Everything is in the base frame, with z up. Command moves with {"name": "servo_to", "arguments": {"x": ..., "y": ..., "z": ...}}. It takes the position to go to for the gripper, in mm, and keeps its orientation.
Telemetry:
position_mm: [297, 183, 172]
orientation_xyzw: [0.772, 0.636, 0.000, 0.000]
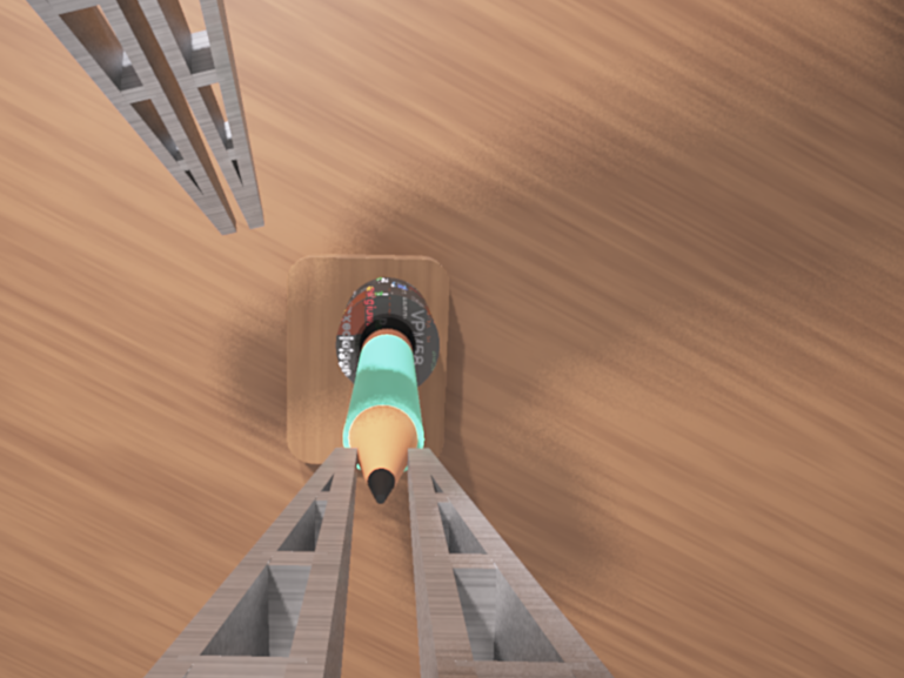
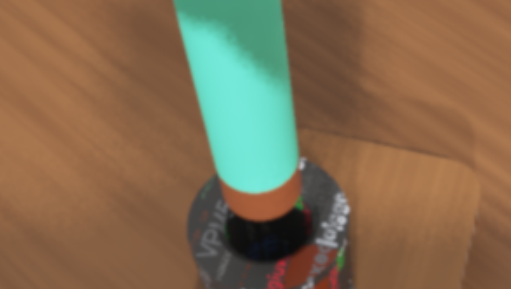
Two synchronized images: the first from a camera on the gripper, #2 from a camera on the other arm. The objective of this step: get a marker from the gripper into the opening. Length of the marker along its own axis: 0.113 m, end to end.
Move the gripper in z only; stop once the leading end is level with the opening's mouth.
{"name": "servo_to", "arguments": {"x": 297, "y": 183, "z": 160}}

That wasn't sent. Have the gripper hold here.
{"name": "servo_to", "arguments": {"x": 297, "y": 183, "z": 172}}
